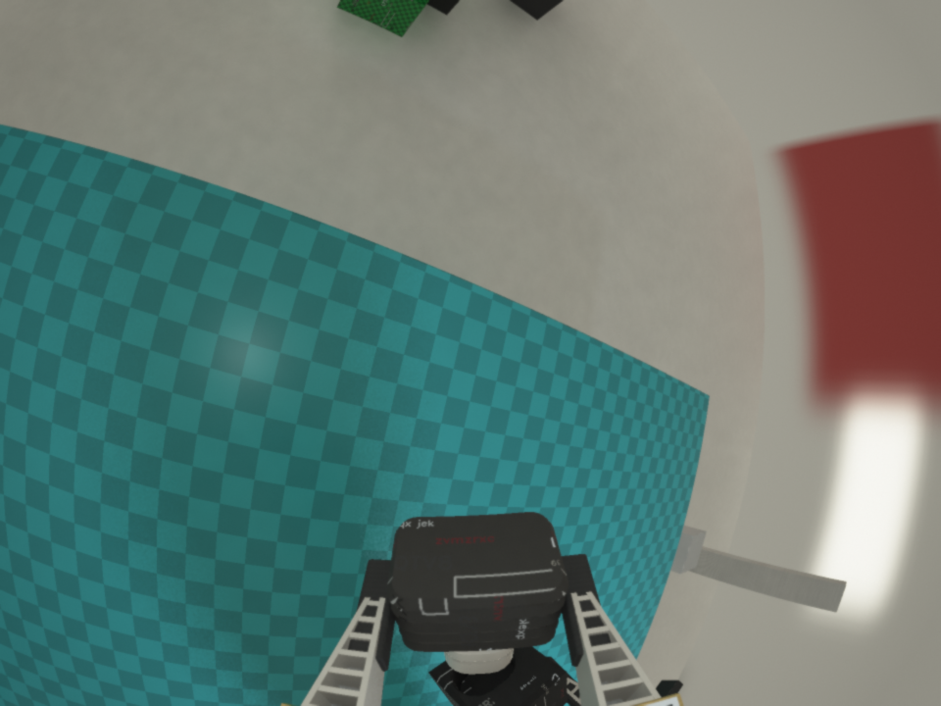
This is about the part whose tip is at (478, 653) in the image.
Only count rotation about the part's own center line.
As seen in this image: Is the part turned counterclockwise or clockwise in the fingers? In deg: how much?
2° counterclockwise
